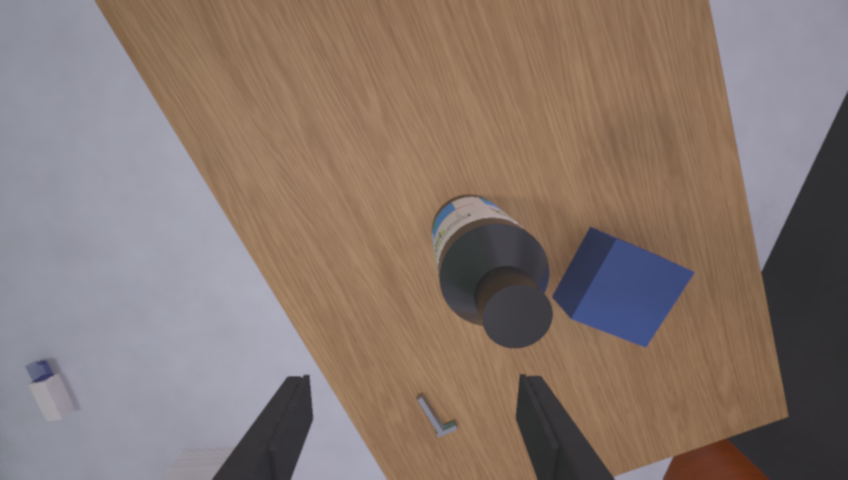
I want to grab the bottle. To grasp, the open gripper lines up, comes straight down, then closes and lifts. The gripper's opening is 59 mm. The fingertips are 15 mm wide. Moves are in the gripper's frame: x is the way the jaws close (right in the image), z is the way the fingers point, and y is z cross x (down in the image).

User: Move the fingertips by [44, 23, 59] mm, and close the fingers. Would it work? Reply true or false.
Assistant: false

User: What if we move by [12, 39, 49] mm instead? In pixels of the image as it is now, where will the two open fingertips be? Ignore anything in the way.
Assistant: [376, 393] and [506, 393]

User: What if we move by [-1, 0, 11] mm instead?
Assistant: [318, 372] and [504, 372]

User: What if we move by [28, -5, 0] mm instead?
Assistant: [409, 379] and [615, 379]
